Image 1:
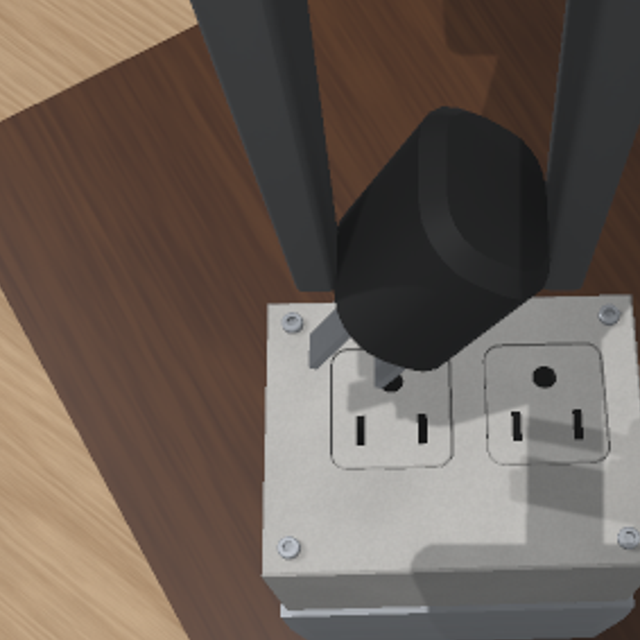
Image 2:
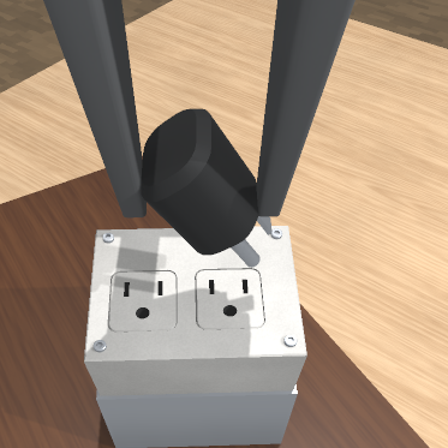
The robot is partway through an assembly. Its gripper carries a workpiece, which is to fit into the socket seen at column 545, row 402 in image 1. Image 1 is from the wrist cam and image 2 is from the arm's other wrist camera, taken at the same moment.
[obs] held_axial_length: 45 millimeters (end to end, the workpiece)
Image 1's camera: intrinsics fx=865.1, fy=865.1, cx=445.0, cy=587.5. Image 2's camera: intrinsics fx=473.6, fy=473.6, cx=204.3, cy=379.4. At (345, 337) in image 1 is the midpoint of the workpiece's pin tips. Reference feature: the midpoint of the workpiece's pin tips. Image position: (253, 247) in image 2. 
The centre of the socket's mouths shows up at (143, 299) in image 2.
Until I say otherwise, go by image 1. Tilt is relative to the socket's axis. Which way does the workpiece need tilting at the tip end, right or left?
Right
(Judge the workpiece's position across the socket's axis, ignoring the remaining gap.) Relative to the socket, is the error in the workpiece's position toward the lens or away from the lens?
Toward the lens
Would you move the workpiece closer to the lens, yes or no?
No
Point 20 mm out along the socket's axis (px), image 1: (558, 353)
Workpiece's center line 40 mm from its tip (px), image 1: (479, 210)
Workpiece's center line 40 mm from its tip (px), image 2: (179, 159)
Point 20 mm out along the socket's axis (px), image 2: (136, 264)
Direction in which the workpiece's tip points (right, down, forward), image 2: [0.56, 0.36, 0.75]
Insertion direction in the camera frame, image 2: [0.00, 0.44, 0.90]
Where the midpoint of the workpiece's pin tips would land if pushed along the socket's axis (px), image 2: (246, 297)
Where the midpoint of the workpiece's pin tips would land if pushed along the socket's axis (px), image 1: (359, 406)
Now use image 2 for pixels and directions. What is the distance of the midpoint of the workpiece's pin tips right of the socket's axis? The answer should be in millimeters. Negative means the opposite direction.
39
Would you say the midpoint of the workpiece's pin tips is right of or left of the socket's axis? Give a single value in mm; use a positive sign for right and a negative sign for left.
39
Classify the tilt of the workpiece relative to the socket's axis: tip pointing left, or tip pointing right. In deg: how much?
Right, 34 degrees
